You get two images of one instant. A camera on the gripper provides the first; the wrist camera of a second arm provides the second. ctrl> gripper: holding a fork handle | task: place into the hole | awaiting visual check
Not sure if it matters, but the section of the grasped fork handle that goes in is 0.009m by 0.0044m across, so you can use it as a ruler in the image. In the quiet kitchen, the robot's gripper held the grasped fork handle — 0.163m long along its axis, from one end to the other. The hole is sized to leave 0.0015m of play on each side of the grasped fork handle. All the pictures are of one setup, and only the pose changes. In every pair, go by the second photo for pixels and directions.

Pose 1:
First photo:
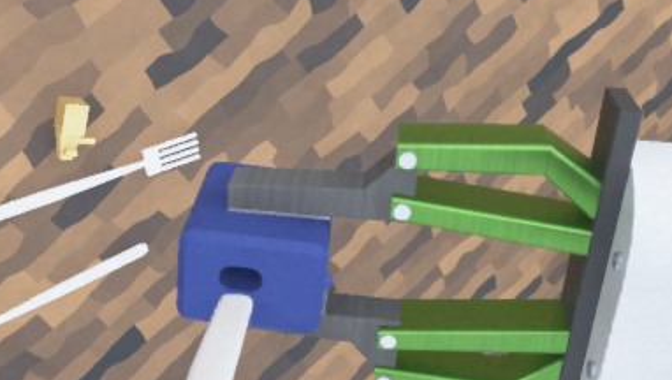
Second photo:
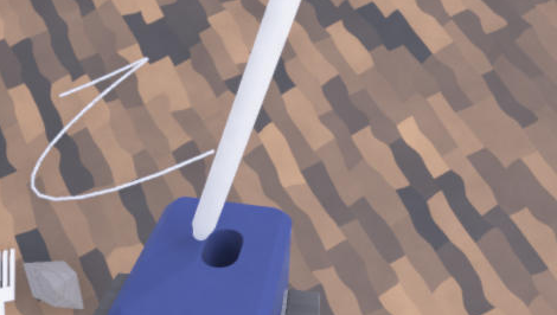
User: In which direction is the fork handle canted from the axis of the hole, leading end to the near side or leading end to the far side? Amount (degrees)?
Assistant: 6 degrees to the far side
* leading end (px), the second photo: (201, 231)
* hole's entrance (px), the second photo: (222, 247)
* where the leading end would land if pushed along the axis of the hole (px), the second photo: (202, 244)
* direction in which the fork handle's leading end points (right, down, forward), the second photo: [-0.34, 0.77, 0.54]
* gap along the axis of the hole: 3.5 mm

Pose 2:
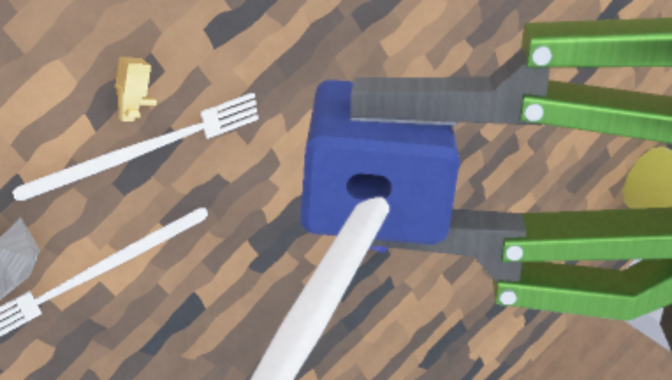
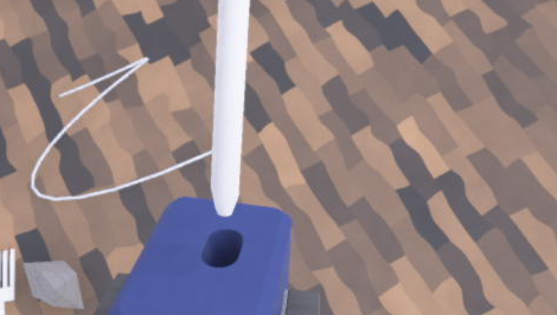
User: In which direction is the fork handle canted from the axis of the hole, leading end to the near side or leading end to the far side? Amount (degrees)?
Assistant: 13 degrees to the near side
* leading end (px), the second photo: (223, 210)
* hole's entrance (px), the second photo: (222, 247)
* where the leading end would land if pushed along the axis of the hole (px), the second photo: (224, 253)
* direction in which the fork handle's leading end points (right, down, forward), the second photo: [-0.08, 0.95, 0.30]
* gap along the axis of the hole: 10.7 mm

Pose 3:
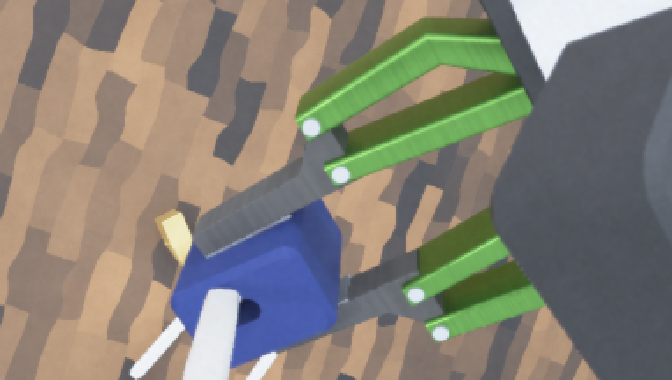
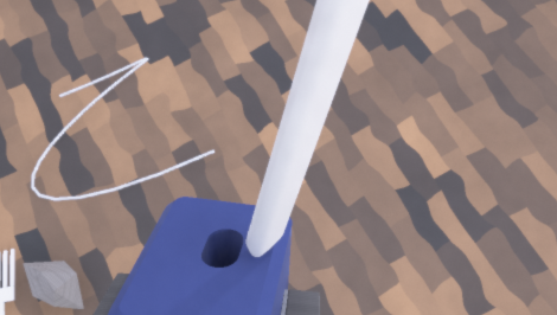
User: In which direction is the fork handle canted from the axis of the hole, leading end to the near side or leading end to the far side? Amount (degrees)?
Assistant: 15 degrees to the far side
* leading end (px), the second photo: (261, 247)
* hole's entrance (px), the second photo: (222, 247)
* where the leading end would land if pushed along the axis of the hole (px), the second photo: (261, 251)
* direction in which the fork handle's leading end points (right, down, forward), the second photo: [-0.23, 0.68, 0.70]
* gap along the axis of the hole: 0.9 mm

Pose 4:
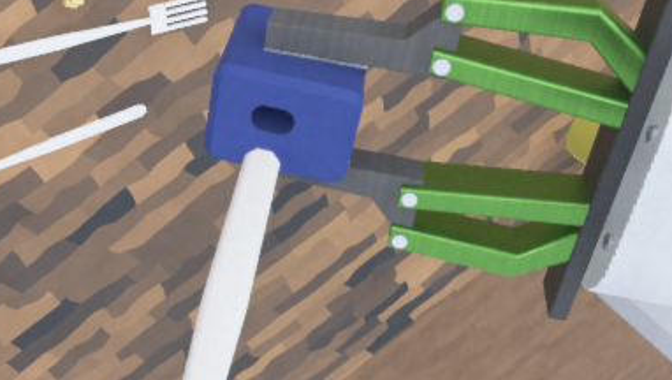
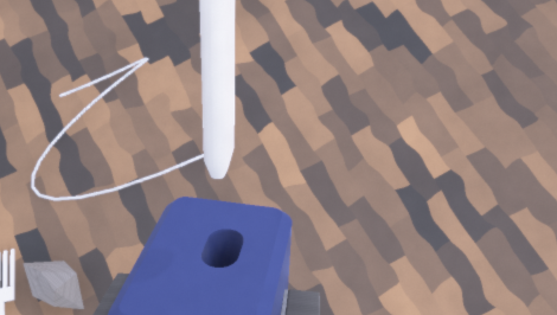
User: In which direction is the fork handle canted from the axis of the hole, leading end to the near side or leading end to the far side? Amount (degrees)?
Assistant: 0 degrees
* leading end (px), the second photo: (219, 171)
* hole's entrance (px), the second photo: (222, 247)
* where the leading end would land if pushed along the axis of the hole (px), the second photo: (220, 247)
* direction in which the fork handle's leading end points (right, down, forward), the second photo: [-0.06, 0.85, 0.52]
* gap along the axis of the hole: 18.6 mm

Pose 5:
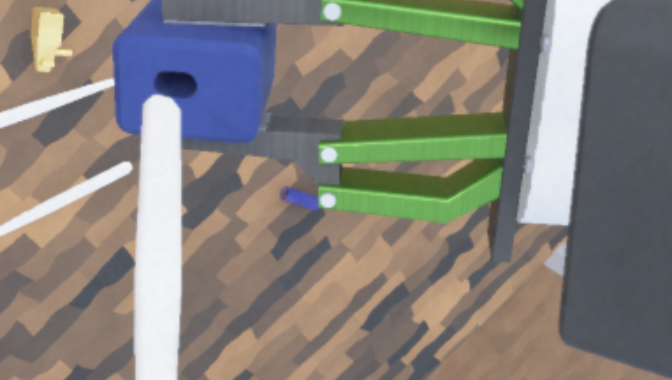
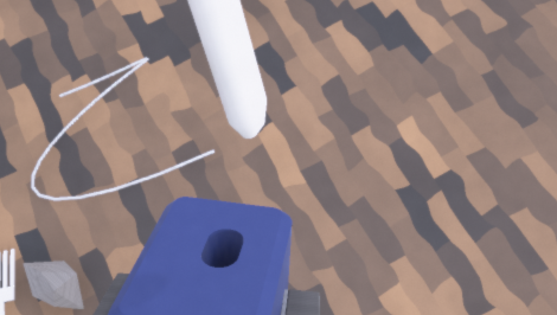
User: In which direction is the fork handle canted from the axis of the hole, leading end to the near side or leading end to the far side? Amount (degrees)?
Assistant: 8 degrees to the far side
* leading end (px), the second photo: (253, 128)
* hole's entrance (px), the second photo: (222, 247)
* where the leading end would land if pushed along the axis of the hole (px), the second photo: (251, 260)
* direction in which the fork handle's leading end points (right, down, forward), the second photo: [0.18, 0.75, 0.64]
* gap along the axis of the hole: 30.1 mm
